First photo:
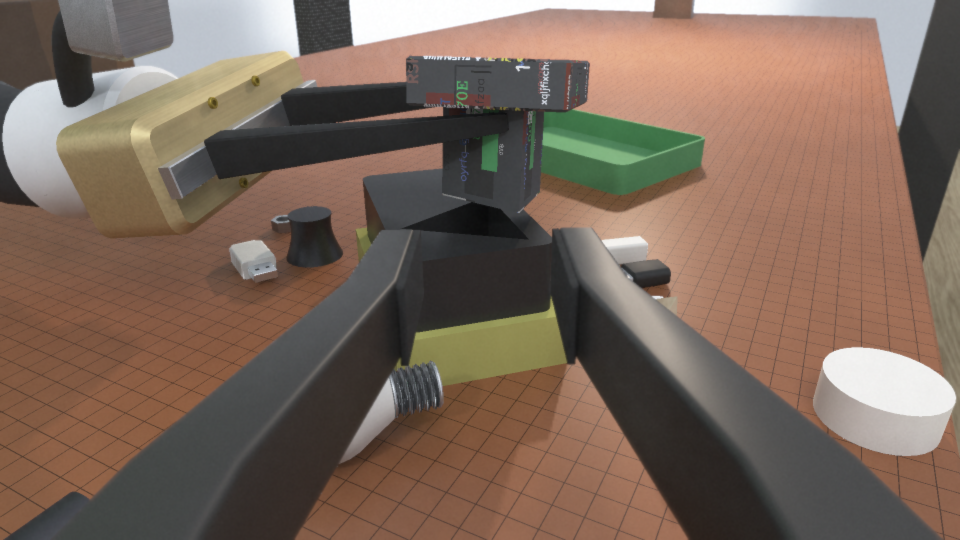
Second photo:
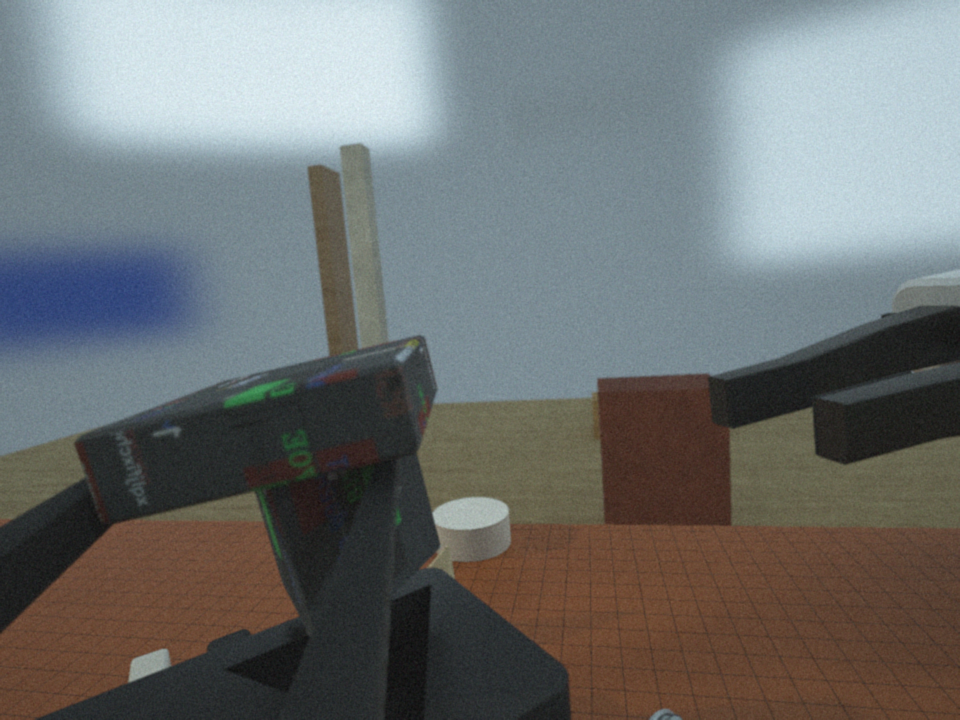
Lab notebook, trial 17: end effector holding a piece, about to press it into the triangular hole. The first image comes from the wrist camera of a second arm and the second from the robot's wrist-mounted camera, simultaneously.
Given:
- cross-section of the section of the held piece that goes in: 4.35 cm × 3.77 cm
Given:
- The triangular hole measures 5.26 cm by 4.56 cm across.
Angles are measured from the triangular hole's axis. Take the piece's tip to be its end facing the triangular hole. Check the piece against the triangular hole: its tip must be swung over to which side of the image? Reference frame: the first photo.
Right

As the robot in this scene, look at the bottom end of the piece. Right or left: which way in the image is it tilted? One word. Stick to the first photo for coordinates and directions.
left

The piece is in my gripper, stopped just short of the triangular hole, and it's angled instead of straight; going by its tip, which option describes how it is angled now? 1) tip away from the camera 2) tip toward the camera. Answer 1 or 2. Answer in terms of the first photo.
2

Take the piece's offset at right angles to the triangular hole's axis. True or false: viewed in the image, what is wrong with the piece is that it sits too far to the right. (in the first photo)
True

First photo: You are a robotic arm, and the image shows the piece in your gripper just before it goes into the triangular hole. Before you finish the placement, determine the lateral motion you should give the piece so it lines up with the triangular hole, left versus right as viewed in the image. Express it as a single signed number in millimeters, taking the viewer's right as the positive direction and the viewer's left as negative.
-11.4 mm

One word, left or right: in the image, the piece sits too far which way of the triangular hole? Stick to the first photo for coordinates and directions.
right
